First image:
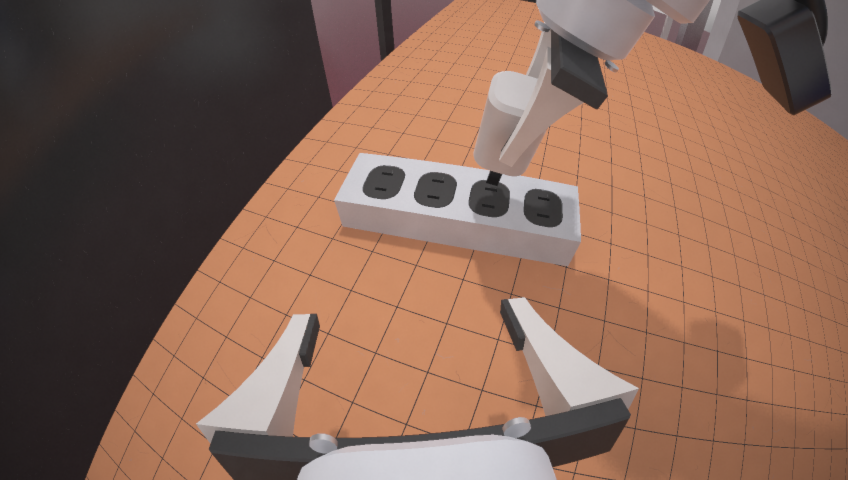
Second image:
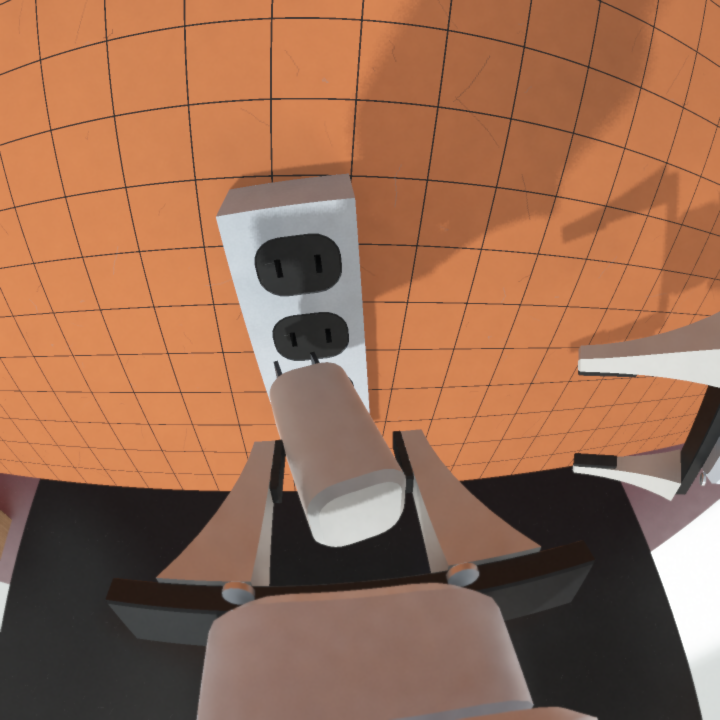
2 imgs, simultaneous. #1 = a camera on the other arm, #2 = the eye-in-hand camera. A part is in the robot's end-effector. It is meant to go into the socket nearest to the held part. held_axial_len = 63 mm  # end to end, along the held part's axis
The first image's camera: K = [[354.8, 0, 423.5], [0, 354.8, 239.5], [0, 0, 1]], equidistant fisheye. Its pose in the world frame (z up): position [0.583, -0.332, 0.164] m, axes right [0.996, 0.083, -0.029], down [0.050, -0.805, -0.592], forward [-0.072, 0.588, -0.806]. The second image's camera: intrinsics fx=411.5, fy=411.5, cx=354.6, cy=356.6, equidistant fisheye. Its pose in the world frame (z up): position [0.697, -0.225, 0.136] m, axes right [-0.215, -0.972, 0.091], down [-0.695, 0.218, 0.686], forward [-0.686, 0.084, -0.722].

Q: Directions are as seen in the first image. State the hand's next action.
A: Swing the part's back end 6° left and 16° farther from the camera, pivoting on its leading end. Turn it 3° counterclockwise, as seen from its back end. Move the part 0.56 cm closer to the camera. Then slide it straight in.
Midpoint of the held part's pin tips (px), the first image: [494, 173]
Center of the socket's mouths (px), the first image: [489, 197]
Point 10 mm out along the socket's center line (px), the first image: [491, 184]
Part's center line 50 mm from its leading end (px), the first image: [516, 113]
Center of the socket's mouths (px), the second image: [310, 337]
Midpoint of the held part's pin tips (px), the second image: [294, 363]
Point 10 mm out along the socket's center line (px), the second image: [311, 356]
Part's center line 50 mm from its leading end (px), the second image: [342, 475]
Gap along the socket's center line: 1.28 cm
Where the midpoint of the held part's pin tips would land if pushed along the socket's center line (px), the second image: [295, 338]
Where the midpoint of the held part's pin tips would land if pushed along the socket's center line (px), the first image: [491, 190]
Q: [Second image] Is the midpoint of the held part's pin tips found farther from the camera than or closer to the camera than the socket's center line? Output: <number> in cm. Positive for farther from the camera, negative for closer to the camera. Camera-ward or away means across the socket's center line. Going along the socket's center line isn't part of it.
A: 0.05
